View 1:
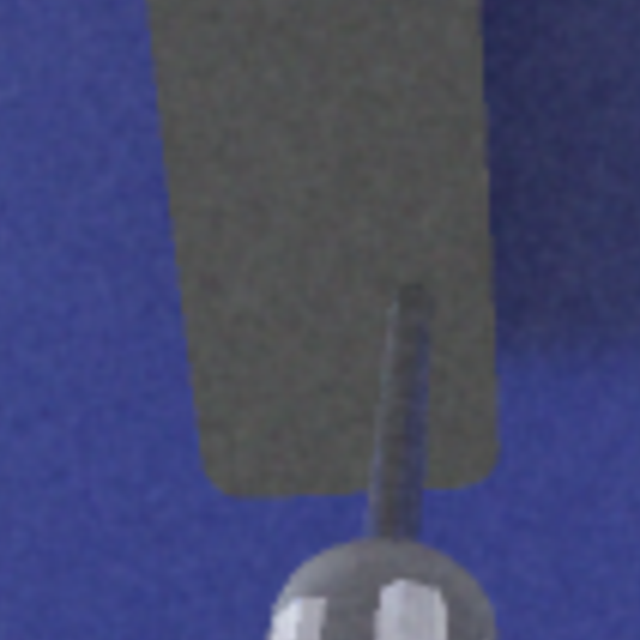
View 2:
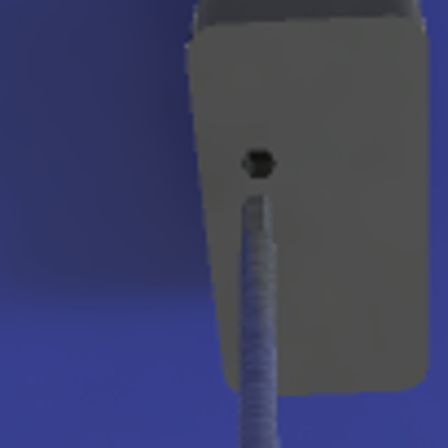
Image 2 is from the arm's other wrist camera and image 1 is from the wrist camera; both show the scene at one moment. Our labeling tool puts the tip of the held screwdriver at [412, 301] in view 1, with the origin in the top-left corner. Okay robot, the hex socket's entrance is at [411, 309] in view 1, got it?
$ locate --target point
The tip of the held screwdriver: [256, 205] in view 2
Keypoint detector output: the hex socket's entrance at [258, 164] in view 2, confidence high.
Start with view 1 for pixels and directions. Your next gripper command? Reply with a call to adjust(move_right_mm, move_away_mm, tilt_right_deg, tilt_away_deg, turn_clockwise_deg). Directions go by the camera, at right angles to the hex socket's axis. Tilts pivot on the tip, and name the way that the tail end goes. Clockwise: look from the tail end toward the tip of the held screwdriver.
adjust(-0.1, 3.7, 2, 2, 1)
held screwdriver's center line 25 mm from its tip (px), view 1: [404, 400]
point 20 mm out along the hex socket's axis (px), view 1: [410, 390]
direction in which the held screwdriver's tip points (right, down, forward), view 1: [0.01, -0.44, 0.90]
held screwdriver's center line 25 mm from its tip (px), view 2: [257, 306]
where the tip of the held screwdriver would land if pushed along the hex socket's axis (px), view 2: [258, 185]
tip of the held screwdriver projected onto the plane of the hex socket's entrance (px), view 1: [412, 278]
